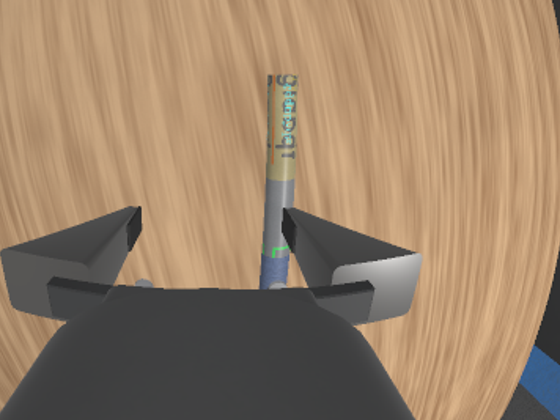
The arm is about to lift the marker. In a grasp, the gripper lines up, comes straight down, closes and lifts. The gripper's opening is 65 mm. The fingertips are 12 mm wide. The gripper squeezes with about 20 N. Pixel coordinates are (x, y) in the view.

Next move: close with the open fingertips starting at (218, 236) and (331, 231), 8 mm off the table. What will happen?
It's held firmly, and lifts cleanly.
